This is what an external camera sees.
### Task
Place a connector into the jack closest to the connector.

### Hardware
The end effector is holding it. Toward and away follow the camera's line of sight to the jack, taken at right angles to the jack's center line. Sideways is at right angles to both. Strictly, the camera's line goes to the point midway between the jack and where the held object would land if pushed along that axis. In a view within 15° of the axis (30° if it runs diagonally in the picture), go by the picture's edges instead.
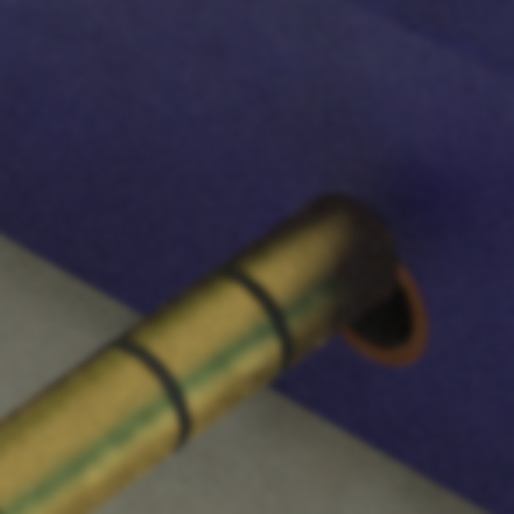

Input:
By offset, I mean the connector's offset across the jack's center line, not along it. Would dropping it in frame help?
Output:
Yes

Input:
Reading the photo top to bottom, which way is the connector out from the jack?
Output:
Toward the top

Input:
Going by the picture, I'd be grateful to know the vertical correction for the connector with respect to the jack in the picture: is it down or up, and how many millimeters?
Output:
Down, 2.6 mm

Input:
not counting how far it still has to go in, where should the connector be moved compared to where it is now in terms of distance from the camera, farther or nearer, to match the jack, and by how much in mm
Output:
farther, 5.7 mm

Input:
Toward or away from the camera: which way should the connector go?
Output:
Away from the camera
